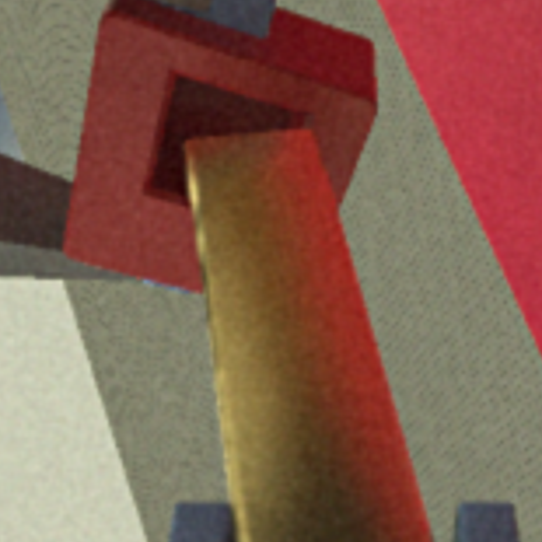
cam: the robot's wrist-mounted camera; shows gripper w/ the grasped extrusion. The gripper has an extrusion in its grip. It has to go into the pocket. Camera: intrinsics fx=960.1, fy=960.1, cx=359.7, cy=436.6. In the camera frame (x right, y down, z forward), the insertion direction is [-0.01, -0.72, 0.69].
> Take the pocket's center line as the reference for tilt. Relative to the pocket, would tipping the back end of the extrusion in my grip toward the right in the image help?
No
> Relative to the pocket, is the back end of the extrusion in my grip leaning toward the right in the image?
Yes
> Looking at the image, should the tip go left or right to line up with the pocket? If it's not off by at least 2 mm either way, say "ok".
Left
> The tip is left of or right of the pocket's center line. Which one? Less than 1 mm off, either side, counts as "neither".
Right
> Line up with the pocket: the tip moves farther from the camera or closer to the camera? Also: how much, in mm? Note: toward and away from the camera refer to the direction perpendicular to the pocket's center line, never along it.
0.6 mm closer
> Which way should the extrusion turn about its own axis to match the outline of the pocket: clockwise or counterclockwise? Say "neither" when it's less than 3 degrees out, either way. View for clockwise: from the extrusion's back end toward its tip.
Clockwise
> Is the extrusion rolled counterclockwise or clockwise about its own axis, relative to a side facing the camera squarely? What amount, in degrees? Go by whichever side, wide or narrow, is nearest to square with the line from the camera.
6.0 degrees clockwise
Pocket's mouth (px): [225, 155]
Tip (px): [254, 189]
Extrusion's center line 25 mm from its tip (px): [275, 293]
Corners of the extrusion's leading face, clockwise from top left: [183, 139], [316, 127], [318, 234], [197, 247]
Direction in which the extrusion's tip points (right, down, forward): [-0.19, -0.75, 0.64]
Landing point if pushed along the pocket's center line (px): [257, 164]
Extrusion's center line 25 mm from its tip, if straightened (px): [243, 287]
